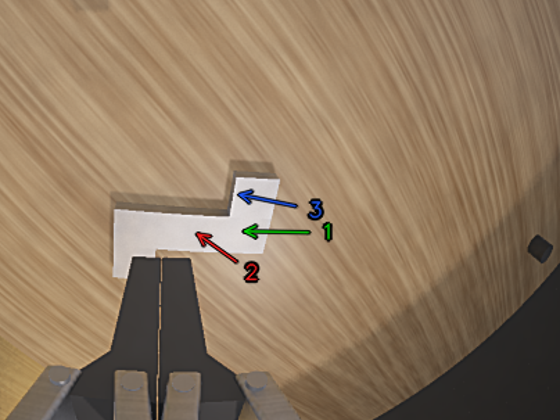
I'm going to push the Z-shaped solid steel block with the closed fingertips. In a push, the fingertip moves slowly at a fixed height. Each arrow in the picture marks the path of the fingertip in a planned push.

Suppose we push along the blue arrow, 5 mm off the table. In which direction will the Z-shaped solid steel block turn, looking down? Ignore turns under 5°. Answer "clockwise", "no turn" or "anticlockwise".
anticlockwise
